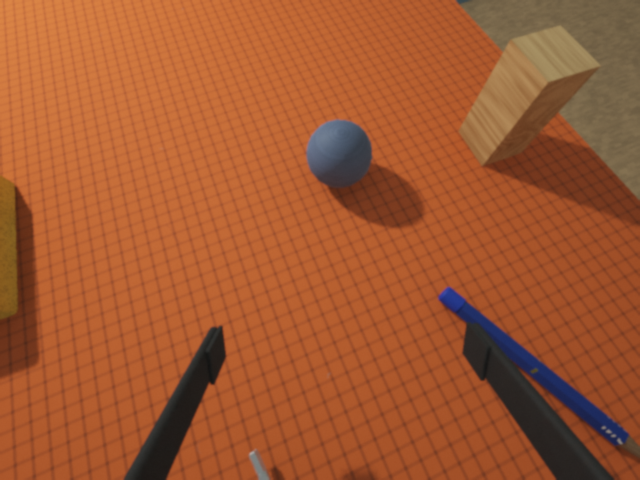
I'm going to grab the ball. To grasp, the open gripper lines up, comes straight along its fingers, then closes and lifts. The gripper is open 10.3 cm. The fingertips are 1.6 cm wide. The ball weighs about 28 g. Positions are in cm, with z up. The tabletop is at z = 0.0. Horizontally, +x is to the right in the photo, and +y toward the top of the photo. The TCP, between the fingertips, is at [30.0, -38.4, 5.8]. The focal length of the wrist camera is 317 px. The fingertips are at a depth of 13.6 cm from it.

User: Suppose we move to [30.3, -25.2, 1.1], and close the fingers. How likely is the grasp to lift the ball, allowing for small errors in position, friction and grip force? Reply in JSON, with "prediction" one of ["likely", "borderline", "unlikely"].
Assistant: {"prediction": "likely"}

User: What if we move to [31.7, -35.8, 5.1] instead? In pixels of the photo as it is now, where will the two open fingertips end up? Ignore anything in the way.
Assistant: [272, 285] and [484, 282]

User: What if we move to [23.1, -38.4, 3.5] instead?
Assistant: [101, 345] and [307, 341]

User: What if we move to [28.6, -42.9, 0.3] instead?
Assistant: [218, 437] and [410, 434]

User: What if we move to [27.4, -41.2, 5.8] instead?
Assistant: [151, 413] and [410, 409]
